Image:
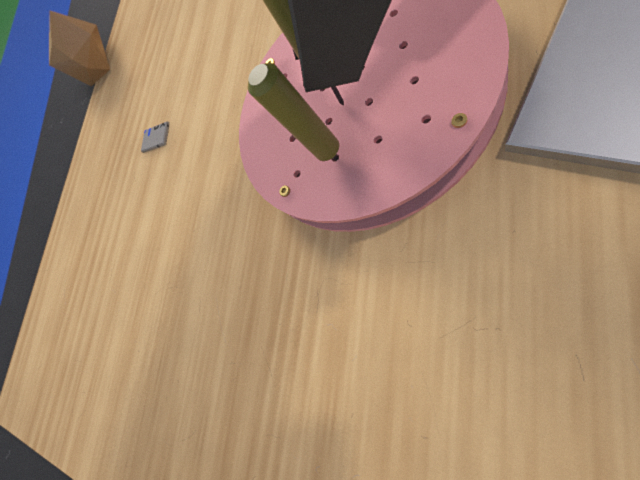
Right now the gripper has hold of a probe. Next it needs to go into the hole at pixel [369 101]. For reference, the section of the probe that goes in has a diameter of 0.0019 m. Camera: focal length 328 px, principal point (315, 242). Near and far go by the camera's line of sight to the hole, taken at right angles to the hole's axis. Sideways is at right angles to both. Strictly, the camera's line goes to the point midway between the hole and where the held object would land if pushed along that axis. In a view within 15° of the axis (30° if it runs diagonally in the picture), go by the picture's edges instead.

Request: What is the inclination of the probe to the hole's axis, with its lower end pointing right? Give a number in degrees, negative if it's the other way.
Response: -4
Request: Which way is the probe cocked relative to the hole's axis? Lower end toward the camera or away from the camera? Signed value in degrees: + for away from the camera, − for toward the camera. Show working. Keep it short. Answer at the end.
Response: If it were straight, the probe would be seen about 44° from end-on
It's seen about 35° from end-on
Its top leans 44 - 35 = 9° toward the camera, so its lower end points away from the camera
Final answer: 9
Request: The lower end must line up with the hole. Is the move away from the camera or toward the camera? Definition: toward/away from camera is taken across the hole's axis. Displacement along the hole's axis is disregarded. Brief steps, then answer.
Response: Lower end at (343, 105), hole at (369, 101)
Gap along the axis ≈ 0.2 mm
Pushed straight in, it lands at (343, 105)
Its miss has a component of 12.3 px away from the camera
Scale that way ≈ 1.94 px/mm
Offset = 12.3 / 1.94 = 6.3 mm
Final answer: toward
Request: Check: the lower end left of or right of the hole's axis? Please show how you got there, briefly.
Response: Lower end at (343, 105), hole at (369, 101)
Gap along the axis ≈ 0.2 mm
Pushed straight in, it lands at (343, 105)
Its miss has a component of 23.7 px left
Scale that way ≈ 2.68 px/mm
Offset = 23.7 / 2.68 = 8.8 mm
Final answer: left
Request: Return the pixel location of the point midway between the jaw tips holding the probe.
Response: (324, 67)
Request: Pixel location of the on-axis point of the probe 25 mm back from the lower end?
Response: (321, 65)
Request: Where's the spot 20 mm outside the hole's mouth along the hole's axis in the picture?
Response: (348, 65)
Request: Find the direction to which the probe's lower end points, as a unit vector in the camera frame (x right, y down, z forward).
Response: [0.37, 0.15, 0.92]
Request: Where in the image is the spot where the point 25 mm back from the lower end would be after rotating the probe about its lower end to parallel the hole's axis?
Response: (313, 61)
